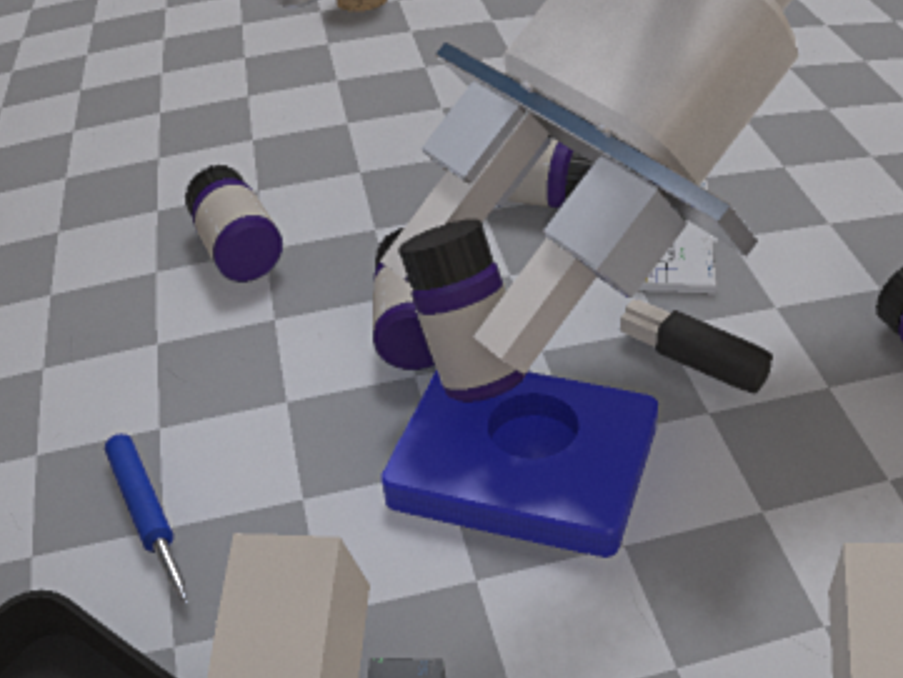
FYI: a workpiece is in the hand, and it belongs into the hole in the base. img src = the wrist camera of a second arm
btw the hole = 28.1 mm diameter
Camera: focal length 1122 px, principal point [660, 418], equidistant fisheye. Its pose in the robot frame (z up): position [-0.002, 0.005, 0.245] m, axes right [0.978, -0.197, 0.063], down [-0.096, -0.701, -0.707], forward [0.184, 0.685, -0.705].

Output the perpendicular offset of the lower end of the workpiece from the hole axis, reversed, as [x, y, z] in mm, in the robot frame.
[12.1, -9.4, 0.0]
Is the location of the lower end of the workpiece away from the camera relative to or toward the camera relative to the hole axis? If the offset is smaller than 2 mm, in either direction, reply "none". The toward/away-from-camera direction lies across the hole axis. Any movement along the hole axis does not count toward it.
Away
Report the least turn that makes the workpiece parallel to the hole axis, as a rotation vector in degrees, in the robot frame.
[22, 14, 0]
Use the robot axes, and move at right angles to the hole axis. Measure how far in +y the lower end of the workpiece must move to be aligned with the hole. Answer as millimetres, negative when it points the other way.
-9
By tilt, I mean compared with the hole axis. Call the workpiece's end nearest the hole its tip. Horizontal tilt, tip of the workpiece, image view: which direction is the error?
Right
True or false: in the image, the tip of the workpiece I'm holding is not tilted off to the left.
True
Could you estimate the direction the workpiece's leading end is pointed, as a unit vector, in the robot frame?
[0.23, -0.38, -0.90]
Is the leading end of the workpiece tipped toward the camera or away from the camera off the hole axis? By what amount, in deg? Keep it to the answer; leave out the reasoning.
Toward, 22°
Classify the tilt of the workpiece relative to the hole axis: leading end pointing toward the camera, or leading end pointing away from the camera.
Toward
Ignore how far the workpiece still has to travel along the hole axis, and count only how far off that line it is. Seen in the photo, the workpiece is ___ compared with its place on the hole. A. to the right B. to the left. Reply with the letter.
B
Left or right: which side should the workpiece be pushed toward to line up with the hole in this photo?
right
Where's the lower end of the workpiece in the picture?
[489, 384]
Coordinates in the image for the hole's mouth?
[533, 425]
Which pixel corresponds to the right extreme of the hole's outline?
[578, 423]
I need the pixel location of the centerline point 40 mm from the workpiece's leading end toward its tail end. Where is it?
[448, 263]
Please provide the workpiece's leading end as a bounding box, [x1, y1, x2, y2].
[453, 367, 525, 402]
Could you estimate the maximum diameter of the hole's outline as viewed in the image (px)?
91 px
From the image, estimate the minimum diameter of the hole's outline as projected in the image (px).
65 px
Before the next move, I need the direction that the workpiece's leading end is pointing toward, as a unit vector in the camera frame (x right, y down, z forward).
[0.25, 0.87, 0.42]
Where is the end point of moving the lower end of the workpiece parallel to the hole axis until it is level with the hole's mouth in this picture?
[490, 407]
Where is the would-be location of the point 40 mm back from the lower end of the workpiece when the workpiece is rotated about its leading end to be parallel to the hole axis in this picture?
[484, 280]
